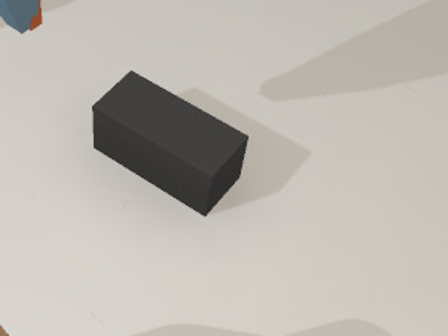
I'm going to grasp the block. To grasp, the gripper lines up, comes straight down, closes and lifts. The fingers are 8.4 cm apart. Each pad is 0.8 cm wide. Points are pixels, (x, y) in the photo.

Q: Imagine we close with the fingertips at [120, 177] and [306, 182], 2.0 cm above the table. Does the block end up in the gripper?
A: No
